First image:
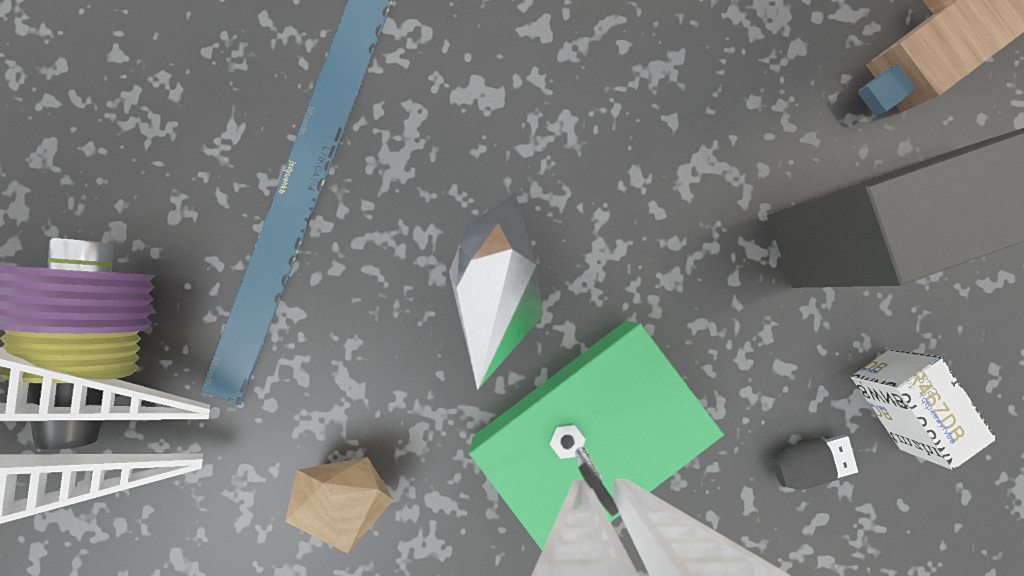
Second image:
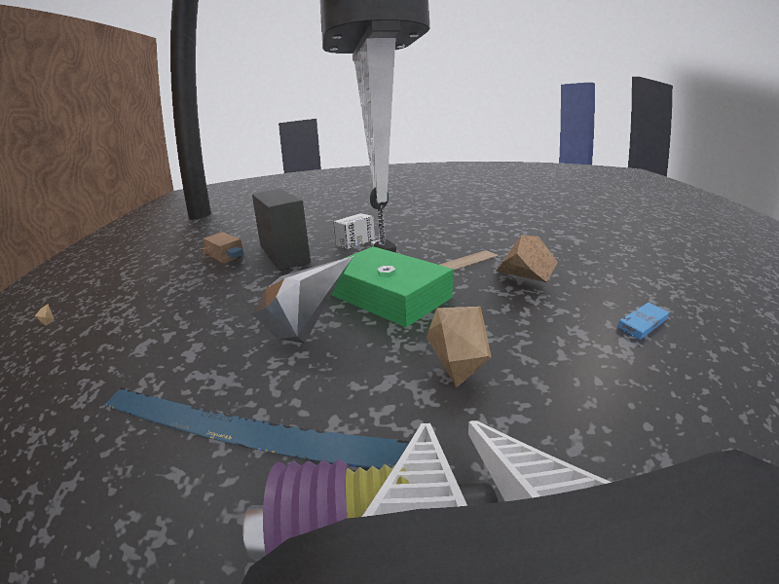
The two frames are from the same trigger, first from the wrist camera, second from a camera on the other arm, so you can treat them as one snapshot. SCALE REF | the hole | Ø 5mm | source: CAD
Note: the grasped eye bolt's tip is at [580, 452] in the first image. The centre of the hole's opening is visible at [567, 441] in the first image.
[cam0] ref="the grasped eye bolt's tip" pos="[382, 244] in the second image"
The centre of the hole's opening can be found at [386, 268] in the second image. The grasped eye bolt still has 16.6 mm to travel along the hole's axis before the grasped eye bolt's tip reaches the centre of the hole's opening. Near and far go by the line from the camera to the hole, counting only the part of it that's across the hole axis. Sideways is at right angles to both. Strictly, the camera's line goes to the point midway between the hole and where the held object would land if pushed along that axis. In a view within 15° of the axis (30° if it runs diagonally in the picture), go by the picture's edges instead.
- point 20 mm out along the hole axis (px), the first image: [575, 460]
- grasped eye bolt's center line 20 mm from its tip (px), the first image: [591, 475]
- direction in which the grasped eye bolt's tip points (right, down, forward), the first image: [-0.02, 0.01, 1.00]
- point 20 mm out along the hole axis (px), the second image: [384, 239]
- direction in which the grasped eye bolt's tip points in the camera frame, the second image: [0.05, 0.89, 0.45]
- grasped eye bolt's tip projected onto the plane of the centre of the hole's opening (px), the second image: [383, 268]
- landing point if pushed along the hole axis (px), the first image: [573, 438]
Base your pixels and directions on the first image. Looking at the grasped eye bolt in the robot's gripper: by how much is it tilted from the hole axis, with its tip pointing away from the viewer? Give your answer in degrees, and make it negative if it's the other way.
0.0
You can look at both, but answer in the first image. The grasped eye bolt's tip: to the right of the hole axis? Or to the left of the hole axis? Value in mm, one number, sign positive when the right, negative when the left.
2
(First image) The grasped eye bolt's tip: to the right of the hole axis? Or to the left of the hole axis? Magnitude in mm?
2 mm right
